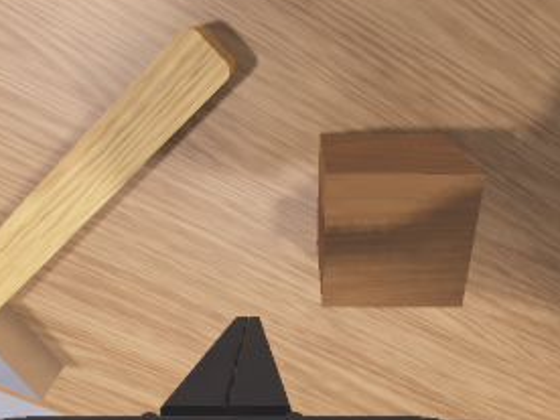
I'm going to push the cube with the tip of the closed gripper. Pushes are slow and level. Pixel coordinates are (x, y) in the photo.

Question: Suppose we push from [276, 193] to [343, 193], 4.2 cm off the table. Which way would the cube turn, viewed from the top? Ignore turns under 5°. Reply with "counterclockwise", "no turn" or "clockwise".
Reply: clockwise
